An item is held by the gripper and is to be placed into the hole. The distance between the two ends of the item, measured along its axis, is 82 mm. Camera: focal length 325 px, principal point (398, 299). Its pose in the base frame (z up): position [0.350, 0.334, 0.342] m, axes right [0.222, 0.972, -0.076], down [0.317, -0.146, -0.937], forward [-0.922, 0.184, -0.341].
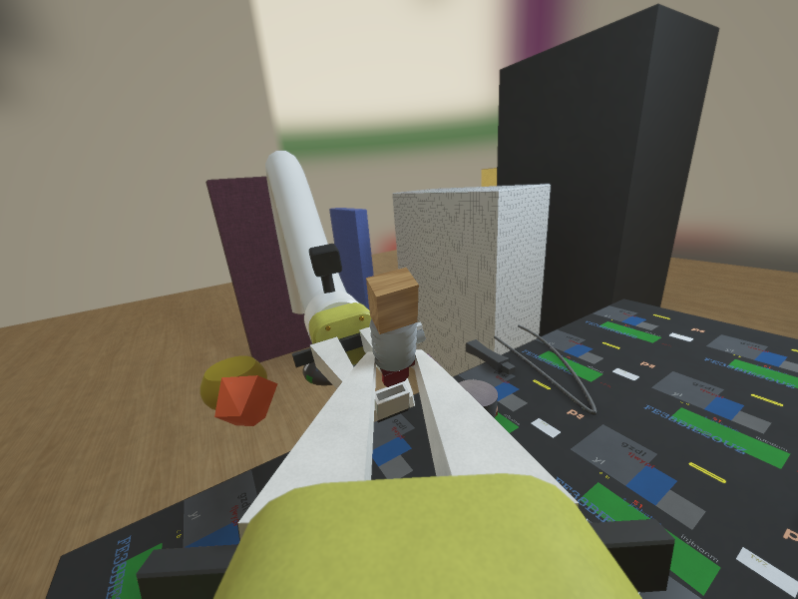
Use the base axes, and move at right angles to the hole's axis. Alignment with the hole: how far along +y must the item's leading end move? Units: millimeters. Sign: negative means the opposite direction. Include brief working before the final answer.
Move right ≈ -3.0 mm, along [0.22, 0.97, -0.10]
Move to the far side ≈ -1.6 mm, along [-0.89, 0.24, 0.39]
y: -3.0 × 0.97 + -1.6 × 0.24 = -3.3 mm
=> -3.3
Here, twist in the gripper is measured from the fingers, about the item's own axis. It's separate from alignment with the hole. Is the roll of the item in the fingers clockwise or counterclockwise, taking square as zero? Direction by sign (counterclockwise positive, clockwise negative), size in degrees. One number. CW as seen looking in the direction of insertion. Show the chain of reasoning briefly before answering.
Across its leading end, its midline runs from (387, 386) to (404, 379)
Square in the fingers, that would run from (386, 383) to (405, 382)
So it's rolled about 20° counterclockwise
=> 20
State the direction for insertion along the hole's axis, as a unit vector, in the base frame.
[-0.40, 0.00, -0.91]
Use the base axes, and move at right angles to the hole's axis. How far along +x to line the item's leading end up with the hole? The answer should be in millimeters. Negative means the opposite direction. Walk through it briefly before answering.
Move right ≈ -3.0 mm, along [0.22, 0.97, -0.10]
Move to the far side ≈ -1.6 mm, along [-0.89, 0.24, 0.39]
x: -3.0 × 0.22 + -1.6 × -0.89 = 0.8 mm
=> 0.8
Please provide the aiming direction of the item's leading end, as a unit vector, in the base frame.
[-0.39, 0.03, -0.92]
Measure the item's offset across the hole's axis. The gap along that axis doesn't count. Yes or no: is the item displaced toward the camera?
No
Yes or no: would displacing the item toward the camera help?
Yes
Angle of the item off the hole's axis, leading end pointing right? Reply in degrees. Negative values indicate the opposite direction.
2
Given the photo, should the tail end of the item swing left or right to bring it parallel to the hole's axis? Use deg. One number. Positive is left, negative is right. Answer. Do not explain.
-2
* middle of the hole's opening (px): (390, 392)
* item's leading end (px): (395, 382)
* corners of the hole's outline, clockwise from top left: (375, 394), (402, 384), (405, 390), (378, 400)
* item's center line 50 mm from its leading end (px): (393, 328)
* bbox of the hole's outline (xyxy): [375, 384, 405, 400]
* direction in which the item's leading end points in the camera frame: [0.01, 0.73, 0.68]
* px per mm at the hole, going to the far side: 1.4
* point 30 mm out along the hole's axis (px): (391, 364)
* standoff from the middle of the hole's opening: 8.6 mm
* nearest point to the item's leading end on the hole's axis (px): (391, 384)
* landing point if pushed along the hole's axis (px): (395, 390)
